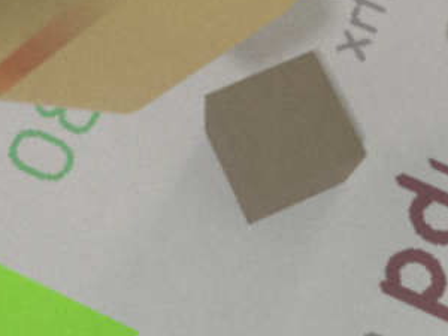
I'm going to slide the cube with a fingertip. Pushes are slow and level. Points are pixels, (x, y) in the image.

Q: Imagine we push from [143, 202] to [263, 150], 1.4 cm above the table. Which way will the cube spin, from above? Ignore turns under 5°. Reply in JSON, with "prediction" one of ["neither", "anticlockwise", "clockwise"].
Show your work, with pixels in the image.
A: In the image, it goes mostly right.
The center of mass is at [279, 141].
The push's line passes through the center of mass.
Pushing right, through the center of mass, slides it with almost no turn.
Answer: {"prediction": "neither"}
